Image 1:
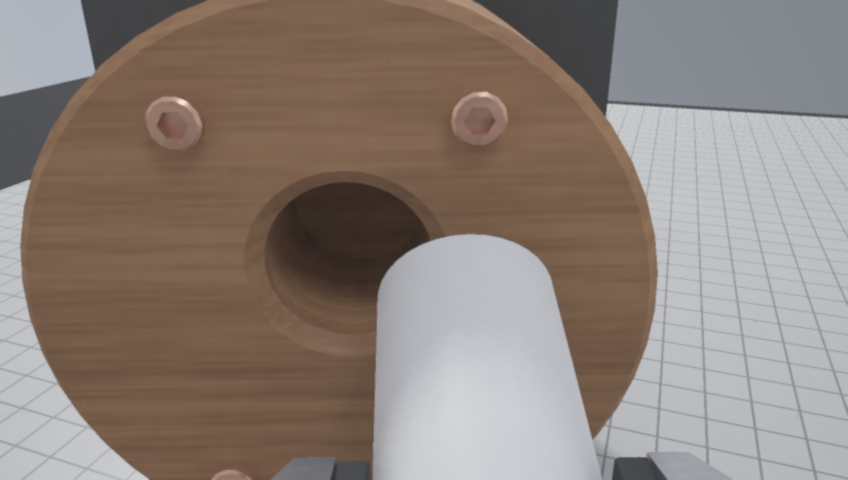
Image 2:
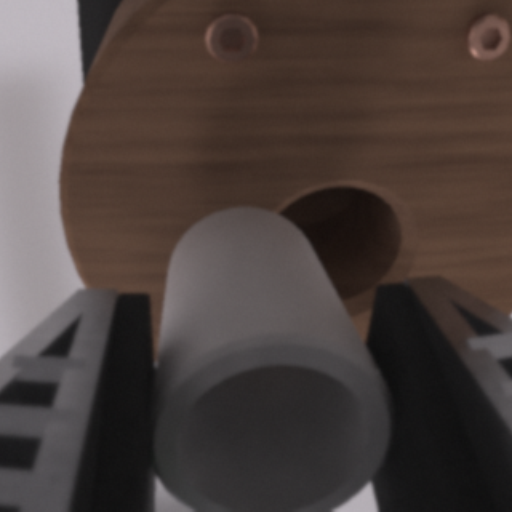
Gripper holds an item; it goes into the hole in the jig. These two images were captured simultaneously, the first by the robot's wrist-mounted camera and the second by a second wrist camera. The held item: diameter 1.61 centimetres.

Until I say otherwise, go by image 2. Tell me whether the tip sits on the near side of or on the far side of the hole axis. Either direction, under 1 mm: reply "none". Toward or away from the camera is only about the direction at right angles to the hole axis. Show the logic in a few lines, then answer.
Image 2: tip at (243, 278), hole at (335, 256)
Image 1: tip at (464, 300), hole at (347, 269)
Let g be the gap along the axis, d the offset away from image 2's camera, and s the offset to the right in image 2
s ≈ -10.6 mm
In image 2 it looks -0.9 mm out along the axis: 0.61 g + 0.78 d + 0.09 s = -0.9
In image 1 it looks 0.9 mm out along the axis: 0.46 g - 0.8 d + 0.4 s = 0.9
Solving: g = 4.8 mm, d = -3.7 mm
Answer: Near side

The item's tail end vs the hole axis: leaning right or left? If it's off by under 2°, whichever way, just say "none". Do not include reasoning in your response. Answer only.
Right

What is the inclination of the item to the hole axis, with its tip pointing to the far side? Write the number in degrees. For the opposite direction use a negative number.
16
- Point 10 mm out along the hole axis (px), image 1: (337, 322)
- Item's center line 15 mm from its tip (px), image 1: (480, 445)
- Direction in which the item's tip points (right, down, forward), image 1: [-0.02, -0.65, 0.76]
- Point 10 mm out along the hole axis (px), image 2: (353, 311)
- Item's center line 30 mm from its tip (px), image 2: (272, 438)
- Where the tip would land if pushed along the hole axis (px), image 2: (240, 253)
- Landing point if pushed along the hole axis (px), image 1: (461, 277)

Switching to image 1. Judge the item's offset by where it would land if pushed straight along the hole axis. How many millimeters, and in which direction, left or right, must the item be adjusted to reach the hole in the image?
11.2 mm, left

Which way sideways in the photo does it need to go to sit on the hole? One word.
left
